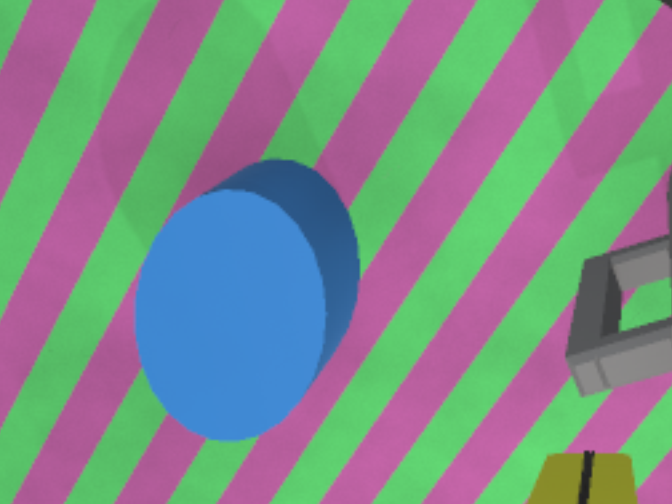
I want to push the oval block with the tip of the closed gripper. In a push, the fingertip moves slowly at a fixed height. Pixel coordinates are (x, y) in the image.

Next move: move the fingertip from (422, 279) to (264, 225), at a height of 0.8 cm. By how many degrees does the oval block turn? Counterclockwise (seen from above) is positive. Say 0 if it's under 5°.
35
